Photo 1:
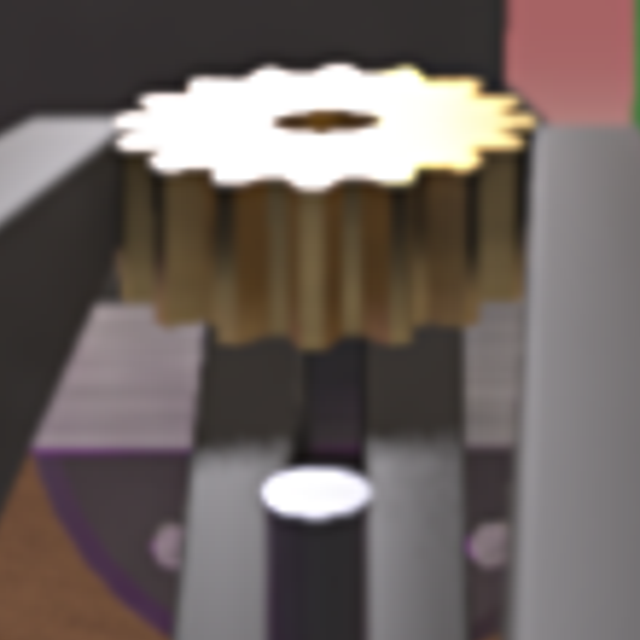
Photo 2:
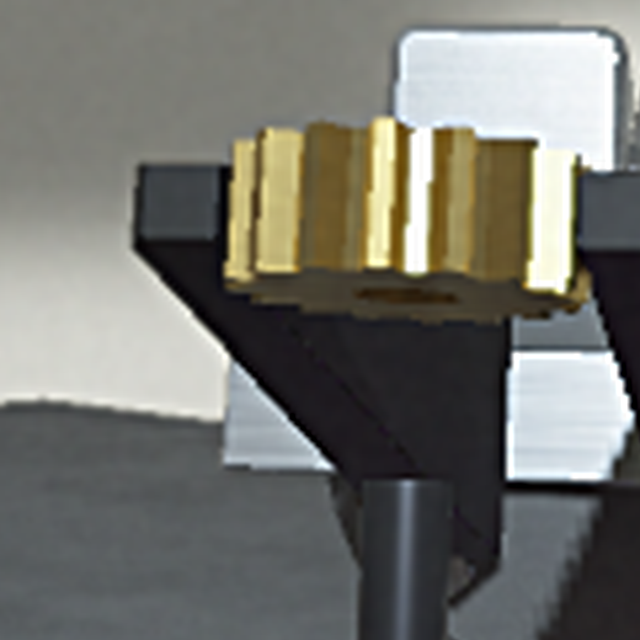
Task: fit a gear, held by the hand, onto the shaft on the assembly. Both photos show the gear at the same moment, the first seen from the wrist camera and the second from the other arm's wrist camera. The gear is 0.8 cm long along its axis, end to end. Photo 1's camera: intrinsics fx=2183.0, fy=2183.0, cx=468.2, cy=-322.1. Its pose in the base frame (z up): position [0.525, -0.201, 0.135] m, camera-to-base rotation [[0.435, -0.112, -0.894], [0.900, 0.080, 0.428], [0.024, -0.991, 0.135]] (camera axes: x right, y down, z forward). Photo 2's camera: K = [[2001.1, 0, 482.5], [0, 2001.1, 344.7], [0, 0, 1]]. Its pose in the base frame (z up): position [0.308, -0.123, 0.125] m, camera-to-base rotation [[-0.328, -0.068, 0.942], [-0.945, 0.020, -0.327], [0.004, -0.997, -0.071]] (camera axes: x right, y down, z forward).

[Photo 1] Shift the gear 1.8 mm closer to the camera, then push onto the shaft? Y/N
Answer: Yes. It's already straight, so go ahead.
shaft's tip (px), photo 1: (318, 491)
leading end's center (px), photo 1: (327, 272)
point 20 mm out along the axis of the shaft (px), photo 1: (323, 99)
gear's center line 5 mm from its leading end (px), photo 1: (326, 176)
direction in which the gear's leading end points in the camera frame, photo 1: [0.00, 1.00, 0.07]
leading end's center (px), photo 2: (406, 296)
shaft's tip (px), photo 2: (407, 481)
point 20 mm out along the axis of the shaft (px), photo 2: (419, 144)
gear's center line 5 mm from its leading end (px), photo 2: (411, 211)
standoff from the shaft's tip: 10.6 mm
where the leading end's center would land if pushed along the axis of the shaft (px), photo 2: (400, 479)
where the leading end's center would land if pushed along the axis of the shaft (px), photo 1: (324, 477)
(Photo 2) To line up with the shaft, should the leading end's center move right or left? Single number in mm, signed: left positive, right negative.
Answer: -0.5
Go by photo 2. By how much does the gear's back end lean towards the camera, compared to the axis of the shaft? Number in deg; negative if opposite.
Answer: -1.4
